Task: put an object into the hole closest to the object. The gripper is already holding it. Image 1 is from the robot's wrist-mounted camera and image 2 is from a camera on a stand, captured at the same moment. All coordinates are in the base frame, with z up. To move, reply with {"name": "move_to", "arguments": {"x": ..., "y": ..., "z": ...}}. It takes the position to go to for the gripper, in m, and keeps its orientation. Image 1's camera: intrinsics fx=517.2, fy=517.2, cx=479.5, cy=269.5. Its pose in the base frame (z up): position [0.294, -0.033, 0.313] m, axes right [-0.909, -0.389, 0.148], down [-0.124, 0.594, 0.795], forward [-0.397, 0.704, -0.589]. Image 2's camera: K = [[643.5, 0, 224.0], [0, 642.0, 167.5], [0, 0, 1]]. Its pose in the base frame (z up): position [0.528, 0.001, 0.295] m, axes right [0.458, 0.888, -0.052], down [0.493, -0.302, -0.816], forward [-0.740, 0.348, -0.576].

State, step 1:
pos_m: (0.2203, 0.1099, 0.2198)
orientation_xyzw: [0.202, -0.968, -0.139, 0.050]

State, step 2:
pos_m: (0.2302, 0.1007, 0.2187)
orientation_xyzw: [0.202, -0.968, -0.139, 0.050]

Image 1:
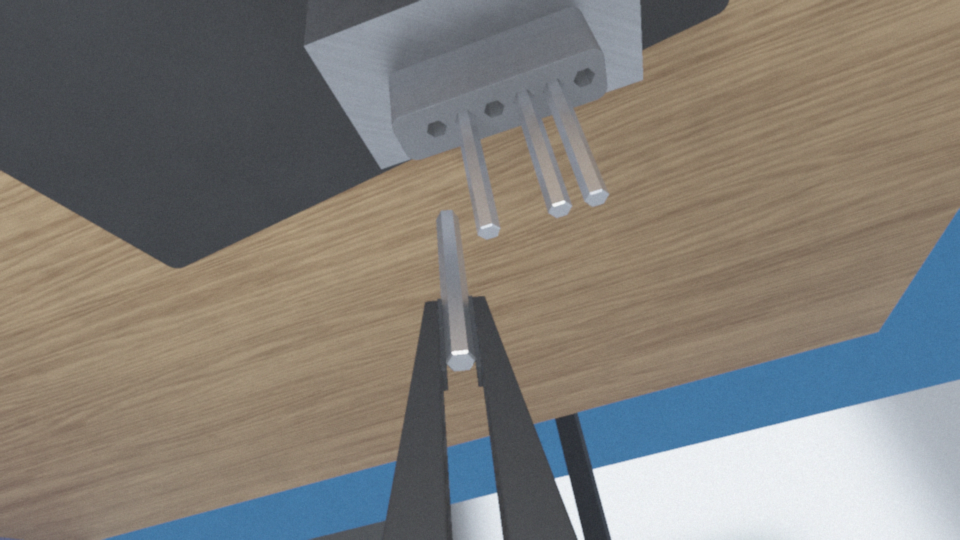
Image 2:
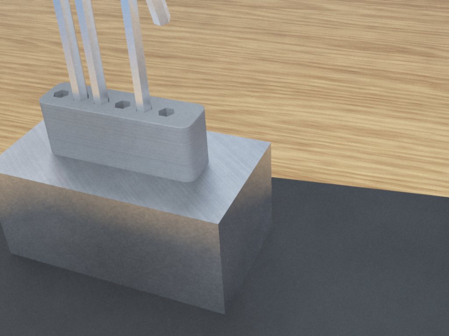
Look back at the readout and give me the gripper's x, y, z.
(0.2302, 0.1007, 0.2187)

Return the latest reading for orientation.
[0.202, -0.968, -0.139, 0.050]

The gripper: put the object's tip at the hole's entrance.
{"name": "move_to", "arguments": {"x": 0.2307, "y": 0.0965, "z": 0.1642}}

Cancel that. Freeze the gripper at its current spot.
{"name": "move_to", "arguments": {"x": 0.2302, "y": 0.1007, "z": 0.2187}}
